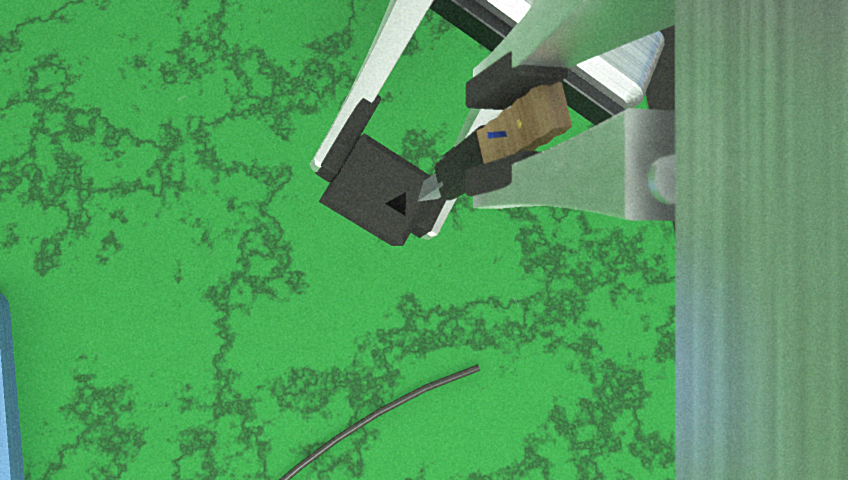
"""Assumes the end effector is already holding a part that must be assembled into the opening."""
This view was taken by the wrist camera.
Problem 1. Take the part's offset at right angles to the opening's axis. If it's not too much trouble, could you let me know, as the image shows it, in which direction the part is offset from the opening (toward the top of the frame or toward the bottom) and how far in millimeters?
Toward the top of the frame, 1.5 mm

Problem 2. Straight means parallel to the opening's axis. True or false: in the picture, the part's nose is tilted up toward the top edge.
False

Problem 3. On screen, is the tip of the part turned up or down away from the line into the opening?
down

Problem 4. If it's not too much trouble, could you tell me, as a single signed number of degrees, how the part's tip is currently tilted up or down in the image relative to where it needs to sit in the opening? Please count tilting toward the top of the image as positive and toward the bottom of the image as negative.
-10.9°

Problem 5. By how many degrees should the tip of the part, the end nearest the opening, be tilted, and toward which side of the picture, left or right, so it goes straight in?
7.2° to the right

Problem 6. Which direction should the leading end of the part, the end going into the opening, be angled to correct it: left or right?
right

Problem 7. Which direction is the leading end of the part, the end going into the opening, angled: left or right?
left

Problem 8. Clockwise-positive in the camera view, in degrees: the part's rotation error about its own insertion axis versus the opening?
-39.7°

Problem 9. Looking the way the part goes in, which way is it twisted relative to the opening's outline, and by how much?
Counterclockwise, 39.7°

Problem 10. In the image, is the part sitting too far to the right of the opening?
Yes
